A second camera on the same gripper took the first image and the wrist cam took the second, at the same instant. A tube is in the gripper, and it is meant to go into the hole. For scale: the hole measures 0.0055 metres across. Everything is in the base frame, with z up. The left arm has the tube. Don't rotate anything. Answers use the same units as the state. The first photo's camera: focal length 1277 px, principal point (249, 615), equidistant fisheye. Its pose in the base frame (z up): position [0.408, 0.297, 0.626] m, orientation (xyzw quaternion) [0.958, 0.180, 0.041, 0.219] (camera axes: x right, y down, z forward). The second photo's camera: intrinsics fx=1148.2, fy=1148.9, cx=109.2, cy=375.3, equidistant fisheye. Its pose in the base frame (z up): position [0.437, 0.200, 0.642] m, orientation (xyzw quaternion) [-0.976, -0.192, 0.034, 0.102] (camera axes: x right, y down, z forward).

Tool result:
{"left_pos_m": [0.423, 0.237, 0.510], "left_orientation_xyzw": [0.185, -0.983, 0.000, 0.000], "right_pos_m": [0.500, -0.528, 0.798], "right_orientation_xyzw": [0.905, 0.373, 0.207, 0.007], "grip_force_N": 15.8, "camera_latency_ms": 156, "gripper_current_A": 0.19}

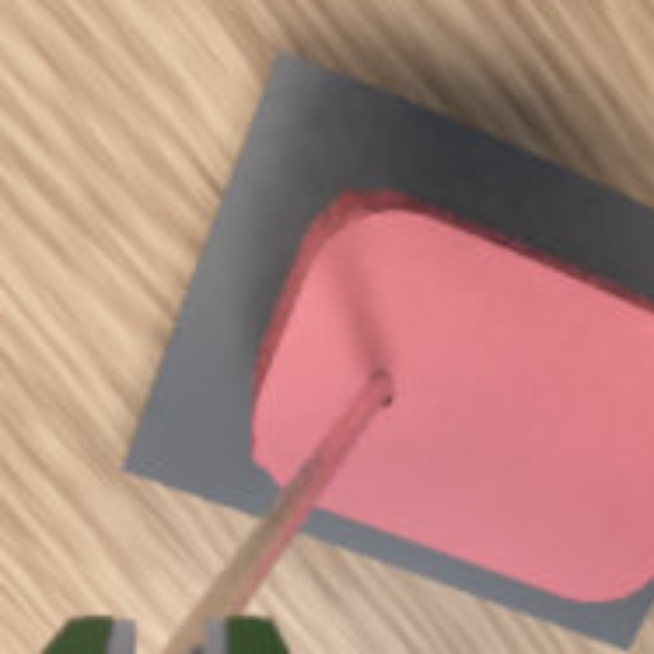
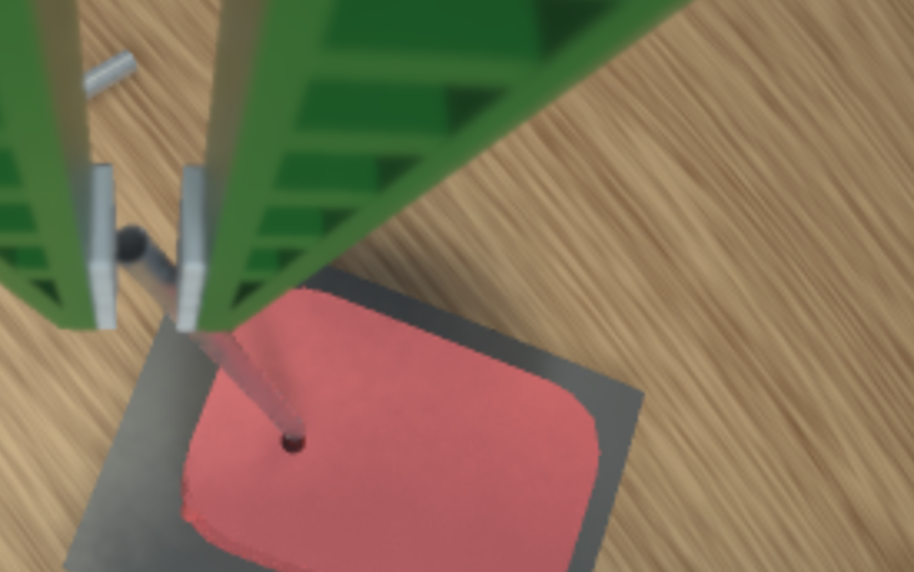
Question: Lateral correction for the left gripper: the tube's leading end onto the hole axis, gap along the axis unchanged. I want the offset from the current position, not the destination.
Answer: [0.001, -0.002, 0.000]
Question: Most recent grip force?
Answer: 15.8 N
